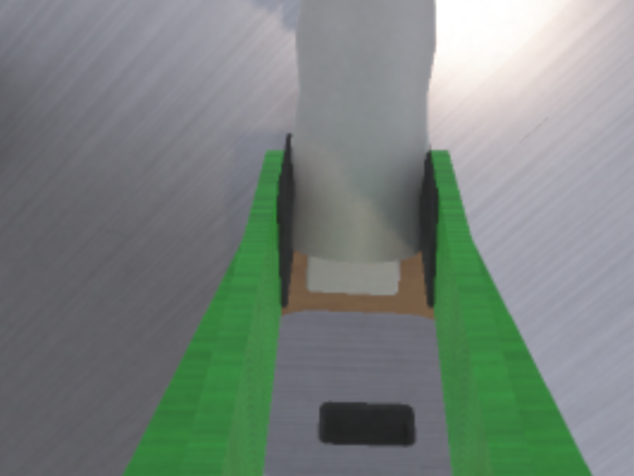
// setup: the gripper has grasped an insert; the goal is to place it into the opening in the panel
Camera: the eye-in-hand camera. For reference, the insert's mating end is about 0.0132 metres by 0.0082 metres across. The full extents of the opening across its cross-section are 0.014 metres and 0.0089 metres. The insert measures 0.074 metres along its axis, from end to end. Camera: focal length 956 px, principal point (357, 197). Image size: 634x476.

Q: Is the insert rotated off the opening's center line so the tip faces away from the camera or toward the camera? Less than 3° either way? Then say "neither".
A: Toward

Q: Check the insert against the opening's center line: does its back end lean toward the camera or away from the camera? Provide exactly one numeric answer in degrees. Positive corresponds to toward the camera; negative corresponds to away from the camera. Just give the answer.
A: -9

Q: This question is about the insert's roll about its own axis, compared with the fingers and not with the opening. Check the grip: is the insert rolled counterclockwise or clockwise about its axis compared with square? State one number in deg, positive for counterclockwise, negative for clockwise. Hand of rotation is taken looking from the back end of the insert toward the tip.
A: 0

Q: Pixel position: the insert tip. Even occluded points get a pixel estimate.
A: (351, 283)

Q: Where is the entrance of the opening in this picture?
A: (367, 423)

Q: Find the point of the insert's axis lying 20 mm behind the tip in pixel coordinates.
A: (359, 152)

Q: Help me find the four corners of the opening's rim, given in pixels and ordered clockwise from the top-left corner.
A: (324, 404), (409, 407), (412, 443), (322, 441)

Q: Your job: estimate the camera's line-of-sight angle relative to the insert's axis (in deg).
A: 67

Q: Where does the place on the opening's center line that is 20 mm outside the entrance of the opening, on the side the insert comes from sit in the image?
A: (373, 319)

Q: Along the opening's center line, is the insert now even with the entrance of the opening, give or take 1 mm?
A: No

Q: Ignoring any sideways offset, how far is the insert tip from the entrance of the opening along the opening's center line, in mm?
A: 26.3 mm

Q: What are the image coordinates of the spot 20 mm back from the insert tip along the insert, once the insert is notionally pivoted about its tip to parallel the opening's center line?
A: (357, 159)

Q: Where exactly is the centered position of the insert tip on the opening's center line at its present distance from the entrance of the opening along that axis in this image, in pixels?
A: (375, 283)

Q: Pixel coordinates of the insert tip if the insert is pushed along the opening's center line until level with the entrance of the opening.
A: (345, 423)
